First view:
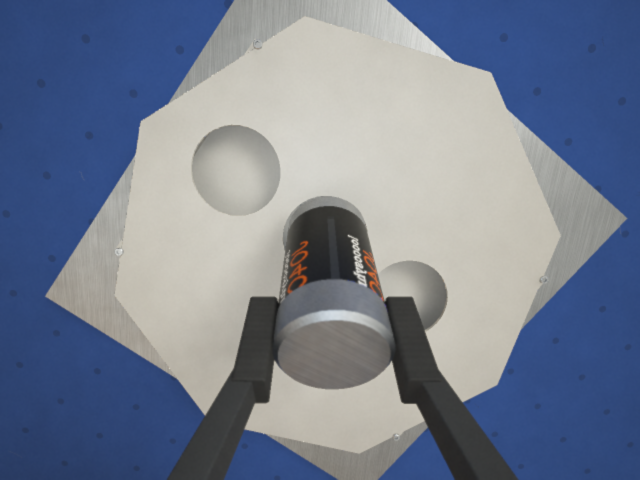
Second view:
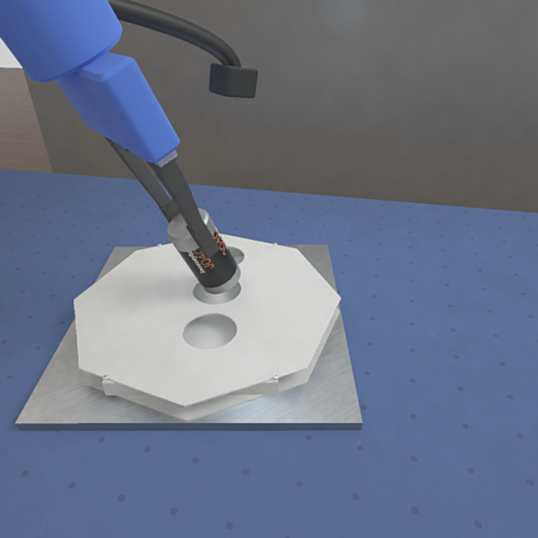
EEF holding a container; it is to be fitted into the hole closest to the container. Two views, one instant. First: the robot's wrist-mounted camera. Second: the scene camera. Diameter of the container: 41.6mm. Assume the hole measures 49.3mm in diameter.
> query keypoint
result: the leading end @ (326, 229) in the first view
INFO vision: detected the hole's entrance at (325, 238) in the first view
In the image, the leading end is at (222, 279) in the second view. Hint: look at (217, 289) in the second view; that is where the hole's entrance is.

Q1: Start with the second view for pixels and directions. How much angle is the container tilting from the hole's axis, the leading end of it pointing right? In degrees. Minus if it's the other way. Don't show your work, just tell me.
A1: 20

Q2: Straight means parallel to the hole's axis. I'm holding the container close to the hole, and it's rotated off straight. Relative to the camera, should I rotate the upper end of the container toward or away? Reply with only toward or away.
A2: away

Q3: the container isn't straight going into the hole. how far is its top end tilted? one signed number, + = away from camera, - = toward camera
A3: -10°

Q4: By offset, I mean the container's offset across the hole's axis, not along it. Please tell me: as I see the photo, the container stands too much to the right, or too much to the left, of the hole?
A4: Too much to the right

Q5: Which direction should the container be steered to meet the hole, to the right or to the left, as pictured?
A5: It should be steered to the left.

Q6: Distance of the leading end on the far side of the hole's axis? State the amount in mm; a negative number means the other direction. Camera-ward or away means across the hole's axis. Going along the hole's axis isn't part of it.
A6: 3.4
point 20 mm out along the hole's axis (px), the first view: (327, 246)
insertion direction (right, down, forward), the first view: [-0.02, -0.20, 0.98]
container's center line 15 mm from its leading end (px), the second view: (216, 269)
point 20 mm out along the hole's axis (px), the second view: (215, 273)
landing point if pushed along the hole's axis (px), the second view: (223, 287)
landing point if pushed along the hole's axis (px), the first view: (325, 226)

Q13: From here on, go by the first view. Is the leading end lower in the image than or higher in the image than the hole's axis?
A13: higher
